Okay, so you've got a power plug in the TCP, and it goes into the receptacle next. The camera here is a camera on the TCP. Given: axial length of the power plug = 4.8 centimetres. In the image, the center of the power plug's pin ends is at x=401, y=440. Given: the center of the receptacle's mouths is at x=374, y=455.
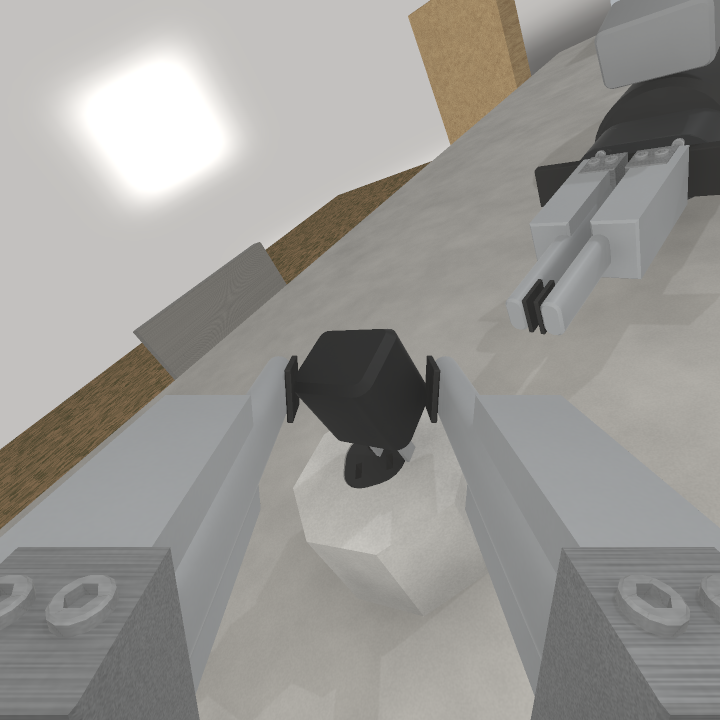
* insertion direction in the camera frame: [0.44, 0.76, 0.48]
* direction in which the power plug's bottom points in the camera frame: [0.46, 0.65, 0.60]
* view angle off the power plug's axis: 41°
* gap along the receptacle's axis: 1.7 mm
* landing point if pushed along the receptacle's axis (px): x=403, y=443
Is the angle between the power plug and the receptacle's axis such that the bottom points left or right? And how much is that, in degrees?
5° right
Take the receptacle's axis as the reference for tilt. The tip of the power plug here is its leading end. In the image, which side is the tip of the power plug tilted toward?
Right
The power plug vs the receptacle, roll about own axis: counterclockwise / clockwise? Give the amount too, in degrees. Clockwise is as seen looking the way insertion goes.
30° clockwise
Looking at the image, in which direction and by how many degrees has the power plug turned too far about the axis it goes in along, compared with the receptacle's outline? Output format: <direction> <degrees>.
clockwise 30
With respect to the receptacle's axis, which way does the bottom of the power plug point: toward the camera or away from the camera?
away
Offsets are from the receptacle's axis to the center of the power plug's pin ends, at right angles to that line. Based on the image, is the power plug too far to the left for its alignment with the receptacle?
No
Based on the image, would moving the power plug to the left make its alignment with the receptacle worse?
No
